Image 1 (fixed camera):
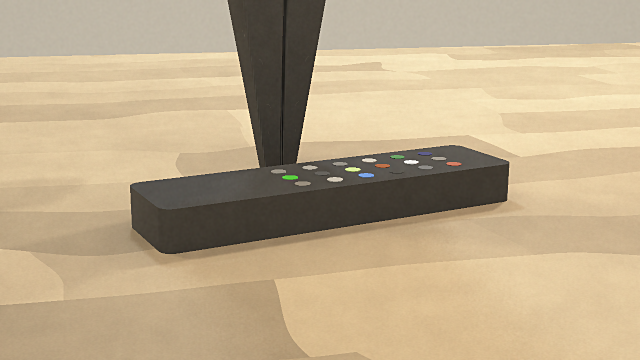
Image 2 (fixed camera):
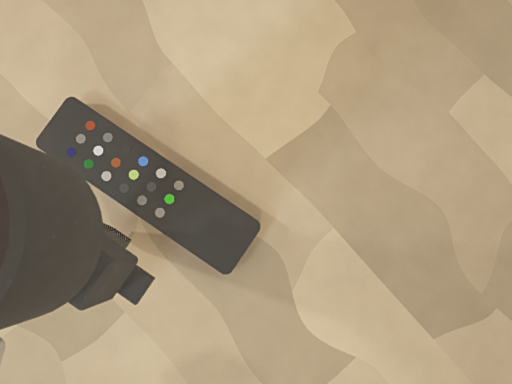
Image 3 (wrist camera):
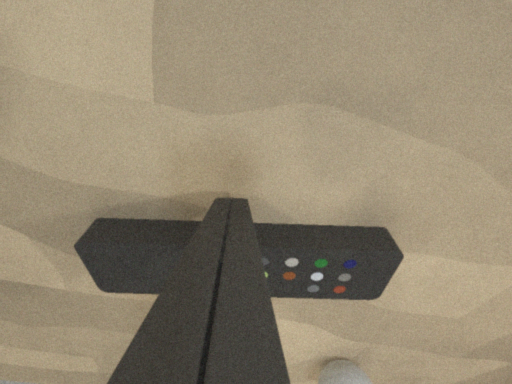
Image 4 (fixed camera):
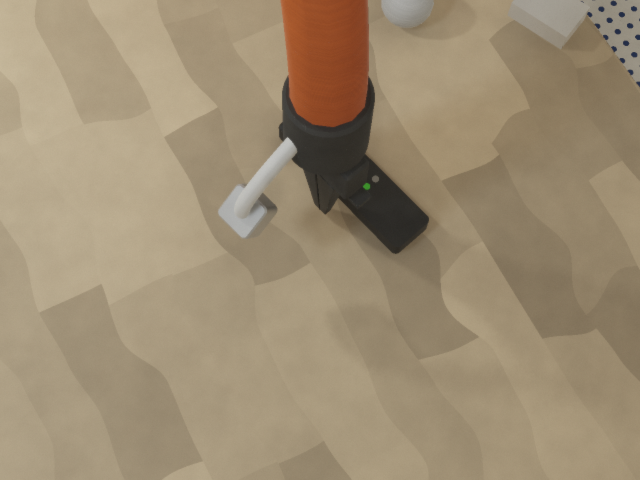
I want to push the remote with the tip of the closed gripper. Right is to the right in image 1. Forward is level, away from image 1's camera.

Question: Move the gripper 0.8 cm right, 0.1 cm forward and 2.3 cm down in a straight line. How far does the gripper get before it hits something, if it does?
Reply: About 1.0 cm
